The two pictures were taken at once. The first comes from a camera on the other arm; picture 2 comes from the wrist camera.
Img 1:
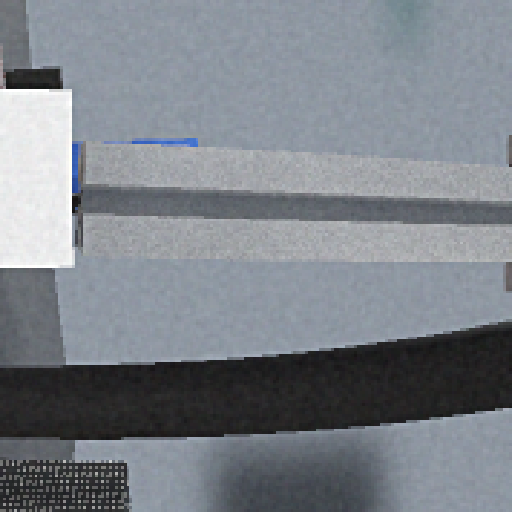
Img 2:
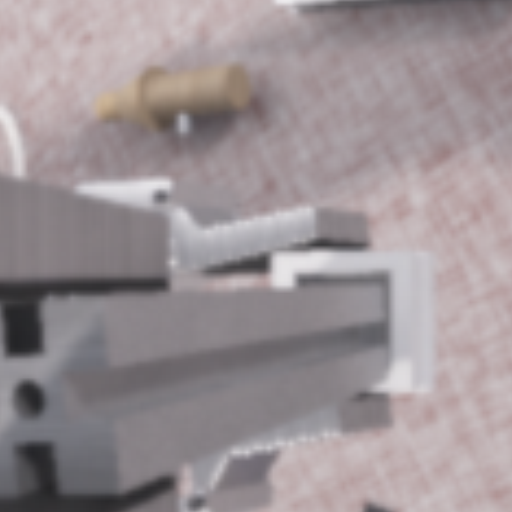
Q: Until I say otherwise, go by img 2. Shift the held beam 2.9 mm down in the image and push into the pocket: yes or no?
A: No. That move goes the wrong way. Tilt the held beam's back end 5 degrees right and 3 degrees up in the image, pivoting on its tip. Twist it 3 degrees clockwise, as seen from its back end. Shift the held beam 2.9 mm up in the image. Then push it straight in.
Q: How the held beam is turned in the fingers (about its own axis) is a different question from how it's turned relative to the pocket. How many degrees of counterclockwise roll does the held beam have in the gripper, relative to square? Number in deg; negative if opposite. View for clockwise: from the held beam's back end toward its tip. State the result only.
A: 3
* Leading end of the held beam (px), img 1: (80, 196)
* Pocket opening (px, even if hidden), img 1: (60, 181)
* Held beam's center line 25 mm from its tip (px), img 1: (210, 201)
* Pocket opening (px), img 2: (341, 321)
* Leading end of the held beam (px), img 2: (338, 335)
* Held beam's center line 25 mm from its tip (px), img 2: (302, 343)
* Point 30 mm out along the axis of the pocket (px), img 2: (310, 320)
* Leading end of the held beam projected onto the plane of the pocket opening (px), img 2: (342, 335)
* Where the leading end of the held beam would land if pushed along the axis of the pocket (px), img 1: (60, 196)
